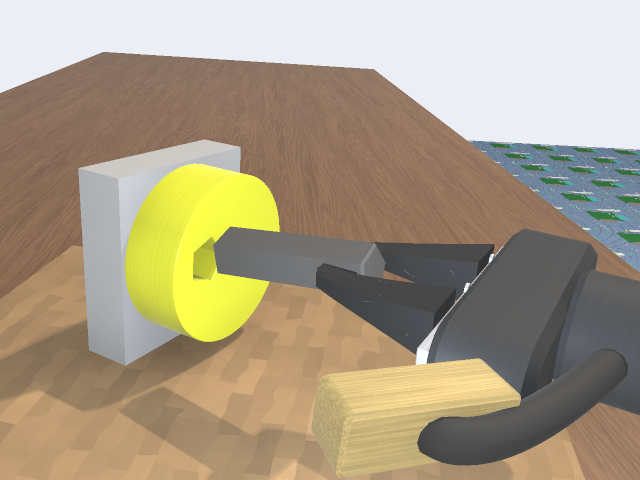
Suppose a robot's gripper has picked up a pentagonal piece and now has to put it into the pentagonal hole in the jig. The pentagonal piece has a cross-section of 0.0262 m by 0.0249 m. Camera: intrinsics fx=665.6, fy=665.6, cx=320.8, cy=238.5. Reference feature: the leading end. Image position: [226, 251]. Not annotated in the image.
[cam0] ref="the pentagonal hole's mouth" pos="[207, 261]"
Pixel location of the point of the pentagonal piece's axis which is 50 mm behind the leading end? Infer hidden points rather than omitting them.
[304, 262]

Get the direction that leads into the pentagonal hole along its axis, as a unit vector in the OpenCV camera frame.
[-0.86, -0.23, 0.45]

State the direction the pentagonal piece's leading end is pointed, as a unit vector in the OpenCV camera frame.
[-0.86, -0.10, 0.51]

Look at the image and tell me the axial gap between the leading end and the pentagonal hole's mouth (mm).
13.6 mm

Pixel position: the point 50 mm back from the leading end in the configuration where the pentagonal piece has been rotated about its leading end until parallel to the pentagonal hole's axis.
[305, 275]

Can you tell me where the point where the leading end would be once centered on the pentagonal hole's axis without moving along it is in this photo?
[226, 267]

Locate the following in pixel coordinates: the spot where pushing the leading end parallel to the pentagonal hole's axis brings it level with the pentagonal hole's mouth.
[207, 245]

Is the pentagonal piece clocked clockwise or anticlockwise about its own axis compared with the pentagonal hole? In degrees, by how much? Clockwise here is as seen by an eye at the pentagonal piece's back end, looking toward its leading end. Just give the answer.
anticlockwise, 4.0 degrees

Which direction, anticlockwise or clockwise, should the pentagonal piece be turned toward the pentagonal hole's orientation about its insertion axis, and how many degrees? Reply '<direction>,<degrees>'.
clockwise,4.0

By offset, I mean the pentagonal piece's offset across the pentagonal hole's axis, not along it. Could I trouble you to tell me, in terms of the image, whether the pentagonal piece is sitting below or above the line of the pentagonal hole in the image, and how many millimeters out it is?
Above, 8.2 mm

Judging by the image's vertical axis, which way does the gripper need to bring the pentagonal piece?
Down

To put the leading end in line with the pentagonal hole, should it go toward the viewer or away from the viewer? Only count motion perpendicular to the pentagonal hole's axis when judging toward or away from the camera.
away

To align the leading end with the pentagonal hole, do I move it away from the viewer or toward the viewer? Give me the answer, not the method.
away

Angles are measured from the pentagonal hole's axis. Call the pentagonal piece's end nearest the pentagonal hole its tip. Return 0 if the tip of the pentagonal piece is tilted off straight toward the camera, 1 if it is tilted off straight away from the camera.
1

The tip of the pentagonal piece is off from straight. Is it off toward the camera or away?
away

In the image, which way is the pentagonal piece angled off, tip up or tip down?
Tip down
